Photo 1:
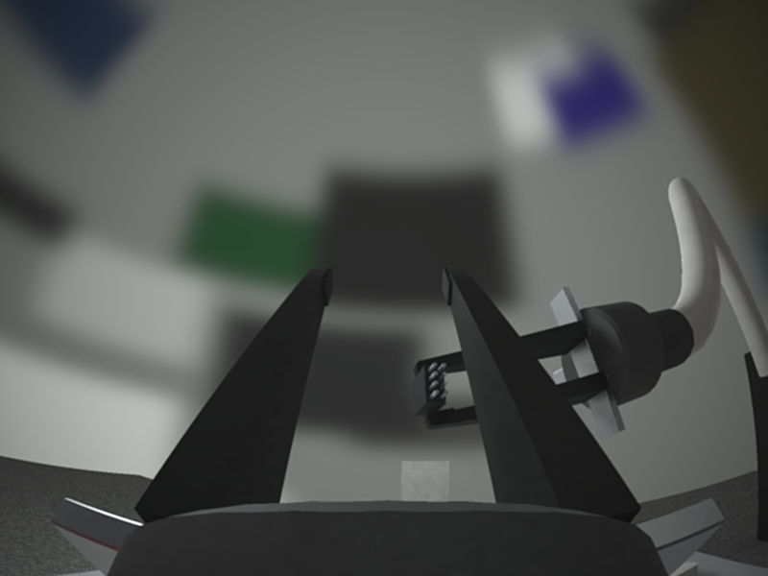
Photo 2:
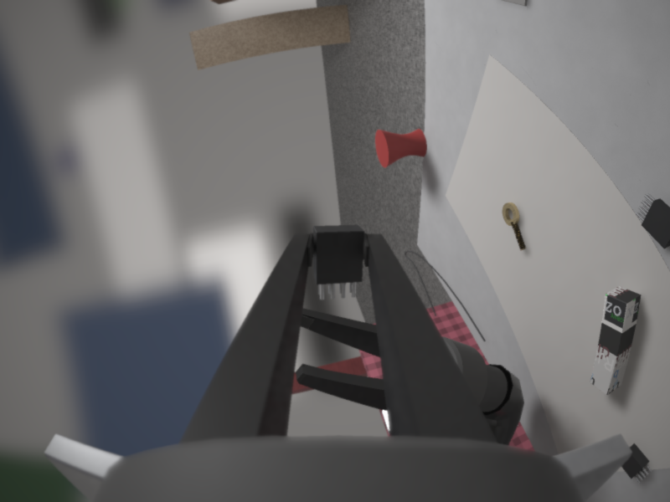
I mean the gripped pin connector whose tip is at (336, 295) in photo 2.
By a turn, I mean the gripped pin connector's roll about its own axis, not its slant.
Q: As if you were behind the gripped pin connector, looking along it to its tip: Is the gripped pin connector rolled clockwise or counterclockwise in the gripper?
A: Counterclockwise
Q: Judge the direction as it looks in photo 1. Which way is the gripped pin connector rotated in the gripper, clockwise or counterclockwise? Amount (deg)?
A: Clockwise, 11°
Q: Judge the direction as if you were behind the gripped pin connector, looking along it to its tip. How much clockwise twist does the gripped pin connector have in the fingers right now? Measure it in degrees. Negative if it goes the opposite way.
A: -11
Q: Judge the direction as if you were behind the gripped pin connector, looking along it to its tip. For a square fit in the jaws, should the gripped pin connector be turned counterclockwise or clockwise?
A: Clockwise
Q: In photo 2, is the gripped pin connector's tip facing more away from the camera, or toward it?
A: Away
